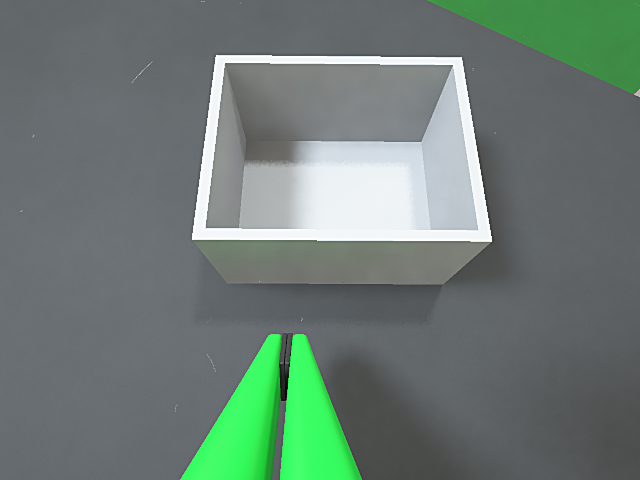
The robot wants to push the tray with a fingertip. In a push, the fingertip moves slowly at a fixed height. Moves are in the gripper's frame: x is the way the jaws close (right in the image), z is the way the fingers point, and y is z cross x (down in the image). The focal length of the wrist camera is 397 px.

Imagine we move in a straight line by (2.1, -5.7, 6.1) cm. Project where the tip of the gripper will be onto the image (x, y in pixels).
(342, 149)

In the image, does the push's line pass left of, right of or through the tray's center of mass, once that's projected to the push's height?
Through it

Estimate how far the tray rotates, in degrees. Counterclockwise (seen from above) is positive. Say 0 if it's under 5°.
0
